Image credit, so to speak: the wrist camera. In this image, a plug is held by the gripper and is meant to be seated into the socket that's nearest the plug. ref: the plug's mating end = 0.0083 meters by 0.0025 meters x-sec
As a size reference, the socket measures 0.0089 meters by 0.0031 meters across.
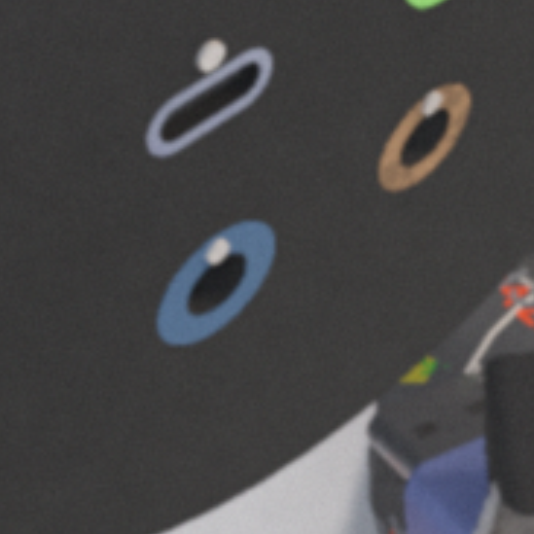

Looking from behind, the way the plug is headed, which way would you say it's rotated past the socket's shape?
Clockwise.

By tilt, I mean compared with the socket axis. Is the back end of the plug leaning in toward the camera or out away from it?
toward

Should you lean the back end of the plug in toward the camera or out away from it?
away

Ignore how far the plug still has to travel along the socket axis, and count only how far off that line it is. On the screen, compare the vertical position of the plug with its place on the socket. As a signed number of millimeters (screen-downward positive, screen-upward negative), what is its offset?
+6 mm

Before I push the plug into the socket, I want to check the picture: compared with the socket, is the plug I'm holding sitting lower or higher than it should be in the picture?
lower

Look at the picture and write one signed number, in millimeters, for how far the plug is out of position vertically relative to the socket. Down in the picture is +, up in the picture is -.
+6 mm
